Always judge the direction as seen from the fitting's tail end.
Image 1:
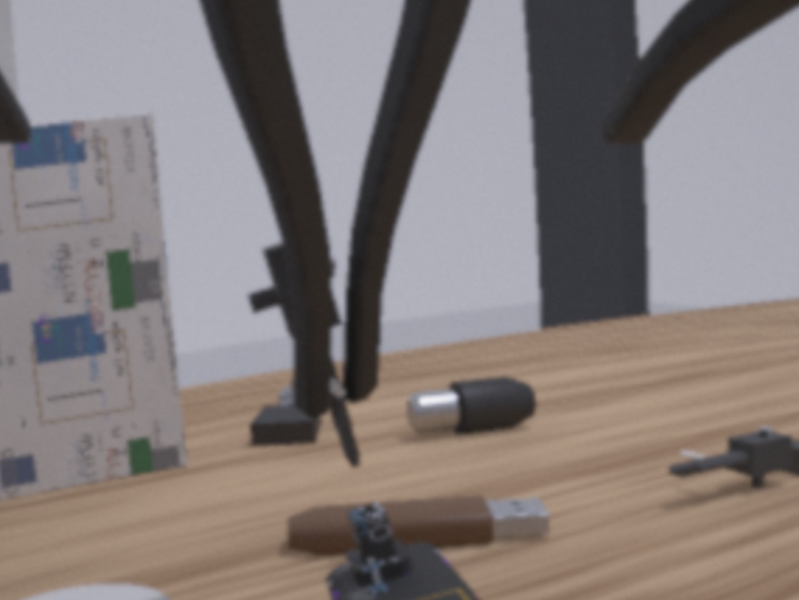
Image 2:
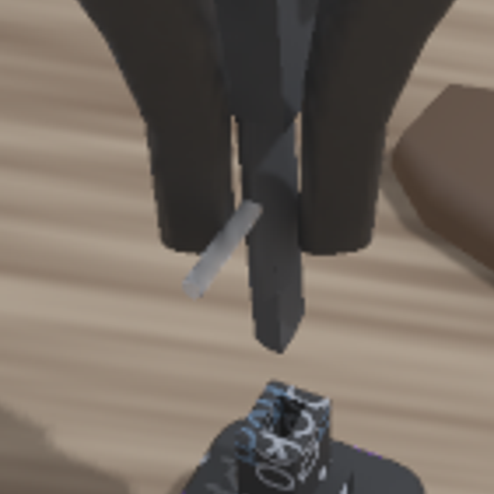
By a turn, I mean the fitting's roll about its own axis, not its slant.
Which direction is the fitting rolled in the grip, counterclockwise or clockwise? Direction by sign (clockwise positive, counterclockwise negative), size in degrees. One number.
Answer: +28

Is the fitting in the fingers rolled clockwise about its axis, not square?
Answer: yes
